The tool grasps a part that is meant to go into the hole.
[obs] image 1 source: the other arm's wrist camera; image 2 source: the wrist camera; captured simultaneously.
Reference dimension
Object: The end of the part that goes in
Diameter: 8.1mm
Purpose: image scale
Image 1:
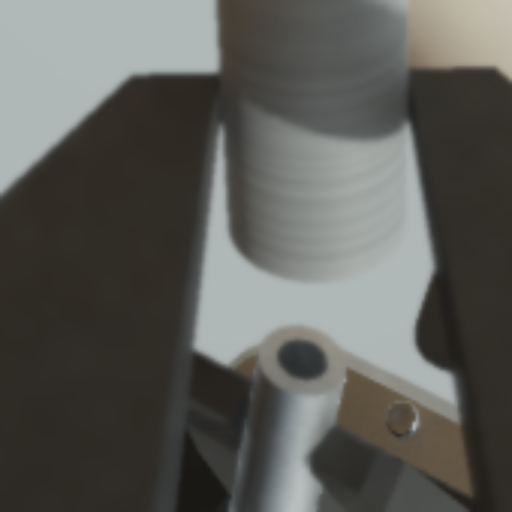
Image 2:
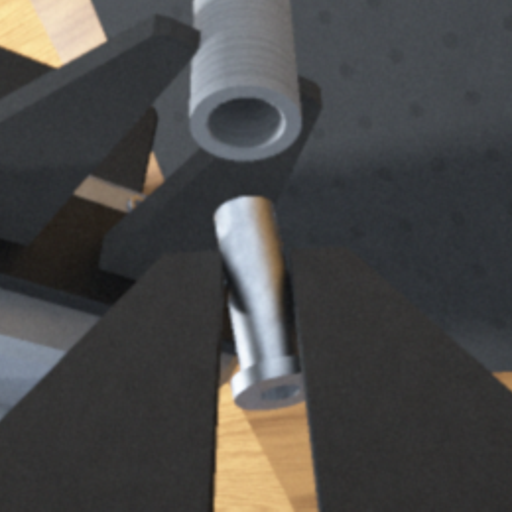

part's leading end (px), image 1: (302, 359)
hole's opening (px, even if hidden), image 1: (316, 219)
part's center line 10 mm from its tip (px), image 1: (286, 442)
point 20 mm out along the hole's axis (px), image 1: (321, 393)
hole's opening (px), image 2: (245, 124)
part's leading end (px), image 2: (244, 213)
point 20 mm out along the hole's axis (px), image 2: (249, 244)
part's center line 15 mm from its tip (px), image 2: (265, 319)
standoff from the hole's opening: 12.6 mm
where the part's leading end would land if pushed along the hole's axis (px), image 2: (242, 141)
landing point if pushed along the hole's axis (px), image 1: (299, 245)
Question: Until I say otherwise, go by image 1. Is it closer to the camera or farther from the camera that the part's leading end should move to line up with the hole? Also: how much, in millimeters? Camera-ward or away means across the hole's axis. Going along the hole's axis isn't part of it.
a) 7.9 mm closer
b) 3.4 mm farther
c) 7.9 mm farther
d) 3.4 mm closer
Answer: b
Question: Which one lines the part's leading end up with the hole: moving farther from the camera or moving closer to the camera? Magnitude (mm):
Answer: 3.4 mm farther
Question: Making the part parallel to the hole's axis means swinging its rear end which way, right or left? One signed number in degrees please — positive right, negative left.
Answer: 10
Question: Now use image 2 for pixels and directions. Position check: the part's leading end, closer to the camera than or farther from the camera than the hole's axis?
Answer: farther
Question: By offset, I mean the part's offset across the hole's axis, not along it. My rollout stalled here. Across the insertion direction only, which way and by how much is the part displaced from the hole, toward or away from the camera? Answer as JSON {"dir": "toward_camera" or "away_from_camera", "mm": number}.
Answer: {"dir": "away_from_camera", "mm": 3.7}
